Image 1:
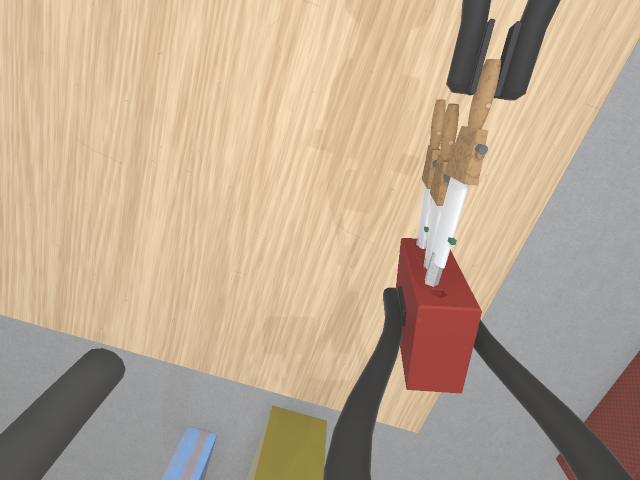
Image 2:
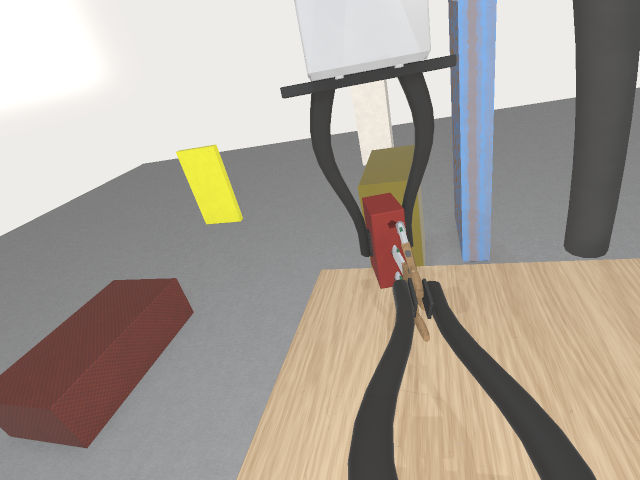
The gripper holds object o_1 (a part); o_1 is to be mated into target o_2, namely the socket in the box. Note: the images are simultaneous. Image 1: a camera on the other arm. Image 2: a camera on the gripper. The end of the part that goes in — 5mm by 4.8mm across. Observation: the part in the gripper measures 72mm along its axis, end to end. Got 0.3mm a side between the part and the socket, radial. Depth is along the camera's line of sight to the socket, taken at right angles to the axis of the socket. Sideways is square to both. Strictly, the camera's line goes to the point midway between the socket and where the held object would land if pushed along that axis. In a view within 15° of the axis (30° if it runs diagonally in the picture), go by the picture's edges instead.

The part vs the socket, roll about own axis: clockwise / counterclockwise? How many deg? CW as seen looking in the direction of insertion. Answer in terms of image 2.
Unclear from this view: probably between 2° clockwise and 29° counterclockwise. A closer look or another angle would help.

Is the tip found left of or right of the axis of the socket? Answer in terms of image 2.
right

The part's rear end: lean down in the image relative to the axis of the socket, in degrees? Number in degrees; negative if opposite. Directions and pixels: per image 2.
5

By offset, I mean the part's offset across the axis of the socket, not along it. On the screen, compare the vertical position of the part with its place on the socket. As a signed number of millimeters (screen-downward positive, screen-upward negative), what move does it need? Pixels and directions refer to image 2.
+2.0 mm

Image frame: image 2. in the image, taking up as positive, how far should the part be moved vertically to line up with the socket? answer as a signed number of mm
-2.0 mm

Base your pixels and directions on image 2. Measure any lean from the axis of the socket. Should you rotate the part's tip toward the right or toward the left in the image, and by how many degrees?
Toward the left, 6°

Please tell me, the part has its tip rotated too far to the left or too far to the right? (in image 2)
Too far to the right.
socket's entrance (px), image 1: (439, 292)
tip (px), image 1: (430, 283)
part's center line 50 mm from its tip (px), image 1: (471, 139)
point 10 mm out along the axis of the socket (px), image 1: (443, 269)
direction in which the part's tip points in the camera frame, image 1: [-0.14, 0.92, 0.37]
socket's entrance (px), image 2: (392, 224)
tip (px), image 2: (399, 224)
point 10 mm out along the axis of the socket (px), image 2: (395, 230)
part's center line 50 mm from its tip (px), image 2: (412, 267)
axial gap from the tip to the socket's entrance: 4.9 mm
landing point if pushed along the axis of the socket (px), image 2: (397, 221)
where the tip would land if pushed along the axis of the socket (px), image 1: (428, 294)

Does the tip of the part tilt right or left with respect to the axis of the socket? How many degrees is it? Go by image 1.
left, 6°

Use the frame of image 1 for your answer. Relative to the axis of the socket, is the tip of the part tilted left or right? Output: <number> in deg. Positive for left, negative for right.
6

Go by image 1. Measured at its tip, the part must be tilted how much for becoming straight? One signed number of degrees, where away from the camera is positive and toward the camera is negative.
+6°

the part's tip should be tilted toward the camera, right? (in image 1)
no
